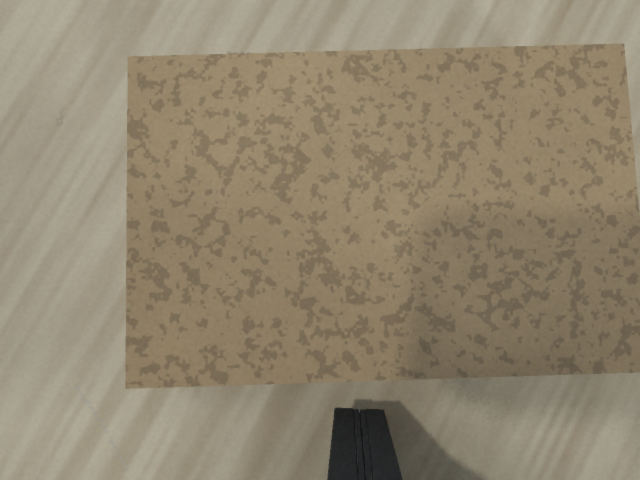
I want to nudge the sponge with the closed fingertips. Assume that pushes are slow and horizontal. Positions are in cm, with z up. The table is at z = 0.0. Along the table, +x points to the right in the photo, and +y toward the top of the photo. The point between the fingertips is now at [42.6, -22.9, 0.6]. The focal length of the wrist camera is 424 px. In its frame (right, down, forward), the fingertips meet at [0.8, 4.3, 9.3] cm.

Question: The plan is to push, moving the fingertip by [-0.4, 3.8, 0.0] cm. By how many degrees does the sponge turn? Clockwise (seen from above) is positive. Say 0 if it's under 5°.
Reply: 10

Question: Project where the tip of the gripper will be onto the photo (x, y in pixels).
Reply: [338, 261]

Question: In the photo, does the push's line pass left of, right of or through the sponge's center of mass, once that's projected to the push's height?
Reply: Left of it

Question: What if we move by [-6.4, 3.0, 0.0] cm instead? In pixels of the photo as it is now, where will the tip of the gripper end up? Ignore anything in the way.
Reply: [73, 299]

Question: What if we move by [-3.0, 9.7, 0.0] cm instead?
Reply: [227, 12]
